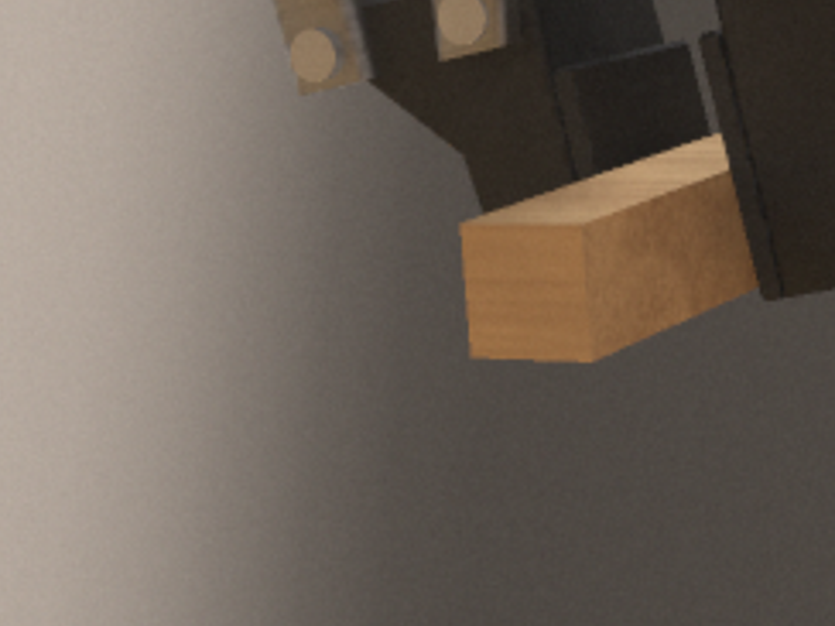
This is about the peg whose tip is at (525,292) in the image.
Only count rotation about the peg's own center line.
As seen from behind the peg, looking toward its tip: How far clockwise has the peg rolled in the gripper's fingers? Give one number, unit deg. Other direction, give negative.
-11
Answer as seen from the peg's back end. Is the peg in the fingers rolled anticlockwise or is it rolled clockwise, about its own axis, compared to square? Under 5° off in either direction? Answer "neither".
anticlockwise
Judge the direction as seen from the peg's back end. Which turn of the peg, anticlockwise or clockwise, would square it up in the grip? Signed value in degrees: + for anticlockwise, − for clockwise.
-11
